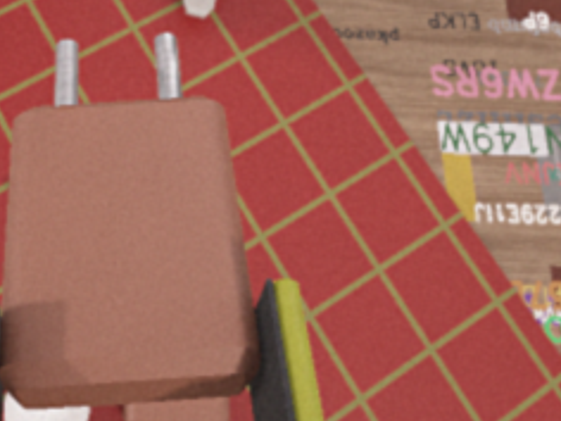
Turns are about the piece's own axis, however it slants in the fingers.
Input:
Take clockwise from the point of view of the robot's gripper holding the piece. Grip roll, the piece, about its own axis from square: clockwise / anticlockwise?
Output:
Anticlockwise
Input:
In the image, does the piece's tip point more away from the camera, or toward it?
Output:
Away
